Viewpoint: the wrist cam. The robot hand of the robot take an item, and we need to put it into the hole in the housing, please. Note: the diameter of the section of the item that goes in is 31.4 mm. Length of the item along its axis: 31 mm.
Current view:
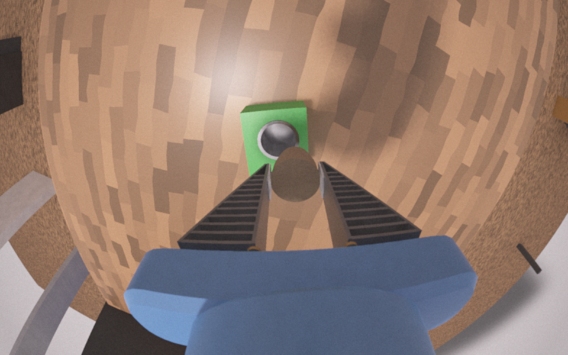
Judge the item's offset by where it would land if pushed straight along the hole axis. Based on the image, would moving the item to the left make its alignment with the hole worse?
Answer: No

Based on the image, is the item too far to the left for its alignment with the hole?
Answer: No

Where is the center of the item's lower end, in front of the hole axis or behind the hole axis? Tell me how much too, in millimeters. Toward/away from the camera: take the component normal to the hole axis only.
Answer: behind, 6.4 mm

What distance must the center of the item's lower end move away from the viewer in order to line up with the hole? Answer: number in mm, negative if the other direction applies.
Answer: -6.4

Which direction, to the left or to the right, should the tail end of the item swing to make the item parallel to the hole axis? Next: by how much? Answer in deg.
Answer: right, 2 deg

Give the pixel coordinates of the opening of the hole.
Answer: [278, 140]

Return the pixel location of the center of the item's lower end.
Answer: [295, 161]

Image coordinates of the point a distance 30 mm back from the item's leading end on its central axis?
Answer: [295, 180]

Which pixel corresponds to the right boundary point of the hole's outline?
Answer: [296, 140]

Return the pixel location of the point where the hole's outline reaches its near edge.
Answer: [277, 123]

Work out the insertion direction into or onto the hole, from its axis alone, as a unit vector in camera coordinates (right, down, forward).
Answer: [0.00, -0.48, 0.87]

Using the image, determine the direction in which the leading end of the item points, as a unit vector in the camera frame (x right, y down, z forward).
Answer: [0.04, -0.49, 0.87]

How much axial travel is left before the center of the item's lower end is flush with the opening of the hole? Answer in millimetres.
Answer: Hard to tell at this size: about 27 to 49 mm. A closer look would settle it.

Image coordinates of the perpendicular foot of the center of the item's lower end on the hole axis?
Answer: [277, 154]

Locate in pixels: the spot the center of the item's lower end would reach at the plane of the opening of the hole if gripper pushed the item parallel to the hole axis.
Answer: [293, 147]

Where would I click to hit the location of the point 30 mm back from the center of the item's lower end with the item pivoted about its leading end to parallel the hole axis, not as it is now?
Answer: [296, 180]
